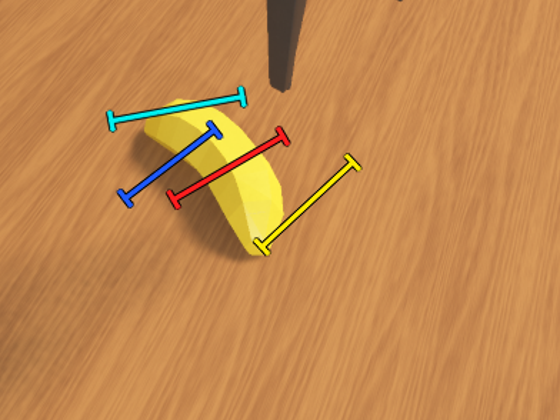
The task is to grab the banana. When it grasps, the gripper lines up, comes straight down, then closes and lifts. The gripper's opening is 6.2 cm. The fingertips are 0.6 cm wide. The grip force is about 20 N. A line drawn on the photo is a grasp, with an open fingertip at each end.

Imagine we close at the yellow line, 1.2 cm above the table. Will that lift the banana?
No
